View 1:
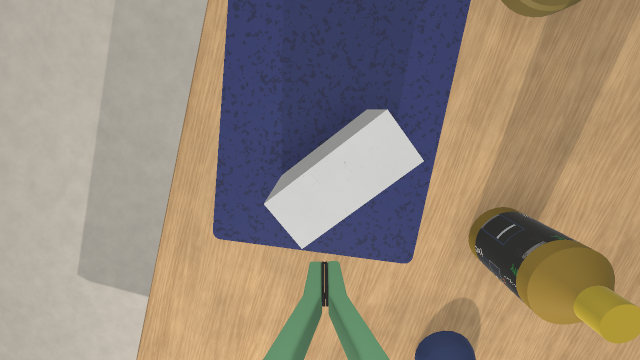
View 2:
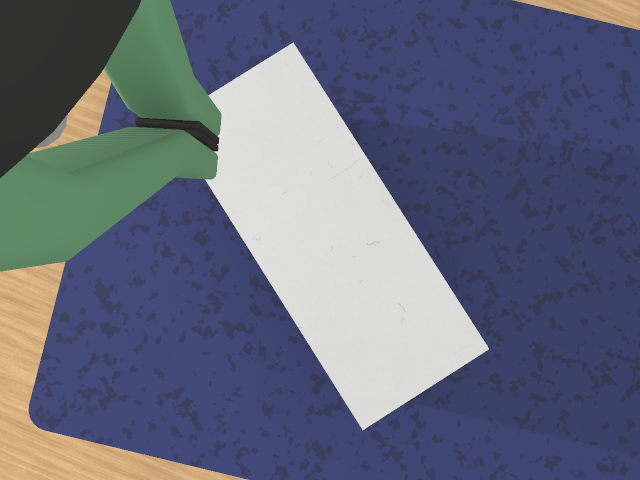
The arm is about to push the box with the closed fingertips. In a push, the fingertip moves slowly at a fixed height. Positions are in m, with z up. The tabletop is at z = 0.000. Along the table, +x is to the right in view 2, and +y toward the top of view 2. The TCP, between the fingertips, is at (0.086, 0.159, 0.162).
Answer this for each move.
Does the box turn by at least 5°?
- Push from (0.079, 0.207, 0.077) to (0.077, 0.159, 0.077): Yes.
